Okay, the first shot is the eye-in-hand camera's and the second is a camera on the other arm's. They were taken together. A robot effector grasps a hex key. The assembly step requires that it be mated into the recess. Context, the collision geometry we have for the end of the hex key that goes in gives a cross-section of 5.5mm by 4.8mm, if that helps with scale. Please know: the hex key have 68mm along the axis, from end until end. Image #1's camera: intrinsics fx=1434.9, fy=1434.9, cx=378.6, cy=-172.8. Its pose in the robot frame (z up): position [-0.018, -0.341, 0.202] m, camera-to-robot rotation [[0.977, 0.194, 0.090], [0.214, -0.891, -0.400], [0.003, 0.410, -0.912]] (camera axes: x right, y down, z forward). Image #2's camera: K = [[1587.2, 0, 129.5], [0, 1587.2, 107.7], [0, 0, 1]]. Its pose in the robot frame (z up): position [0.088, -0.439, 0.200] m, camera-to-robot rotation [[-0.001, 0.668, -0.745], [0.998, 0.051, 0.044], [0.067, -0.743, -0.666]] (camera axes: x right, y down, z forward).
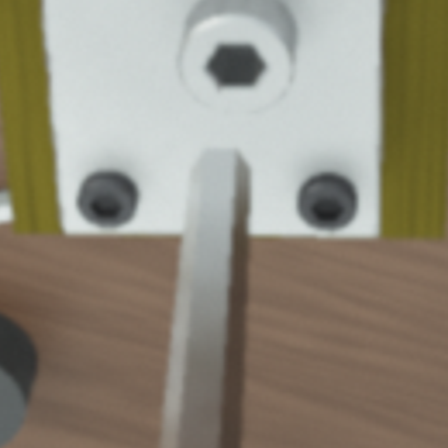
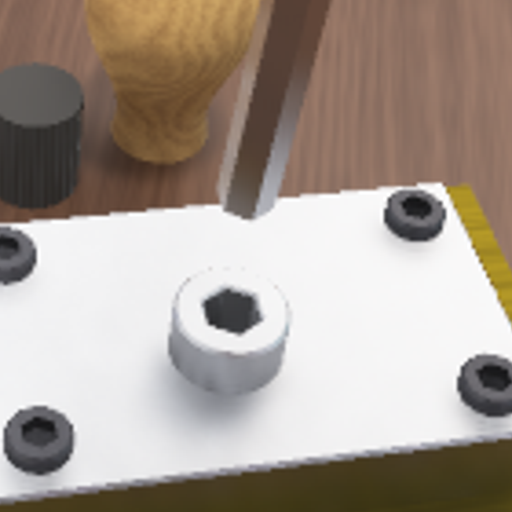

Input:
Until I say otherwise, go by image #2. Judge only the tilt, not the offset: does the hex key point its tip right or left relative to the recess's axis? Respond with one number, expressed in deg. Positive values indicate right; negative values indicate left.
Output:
-3
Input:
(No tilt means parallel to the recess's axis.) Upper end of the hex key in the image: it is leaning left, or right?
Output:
right
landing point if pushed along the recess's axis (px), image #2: [226, 309]
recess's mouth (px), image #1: [236, 67]
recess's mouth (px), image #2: [232, 309]
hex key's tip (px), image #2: [244, 201]
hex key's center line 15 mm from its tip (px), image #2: [274, 82]
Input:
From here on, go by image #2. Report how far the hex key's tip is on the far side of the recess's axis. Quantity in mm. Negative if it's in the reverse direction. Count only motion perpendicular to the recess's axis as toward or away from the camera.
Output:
0
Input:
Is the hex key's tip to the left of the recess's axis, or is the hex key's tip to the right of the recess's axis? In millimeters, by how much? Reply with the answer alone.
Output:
left, 1 mm
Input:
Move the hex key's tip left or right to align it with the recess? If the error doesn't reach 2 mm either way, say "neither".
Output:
neither
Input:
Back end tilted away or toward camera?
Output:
toward
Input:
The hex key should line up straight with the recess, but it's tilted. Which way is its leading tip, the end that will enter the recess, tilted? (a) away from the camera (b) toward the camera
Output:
a
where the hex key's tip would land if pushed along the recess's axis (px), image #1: [236, 72]
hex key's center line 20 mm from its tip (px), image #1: [209, 325]
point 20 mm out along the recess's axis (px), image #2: [257, 160]
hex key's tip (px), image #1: [221, 168]
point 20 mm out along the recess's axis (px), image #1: [215, 200]
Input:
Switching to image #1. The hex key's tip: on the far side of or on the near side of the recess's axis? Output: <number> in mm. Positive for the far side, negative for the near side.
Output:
1
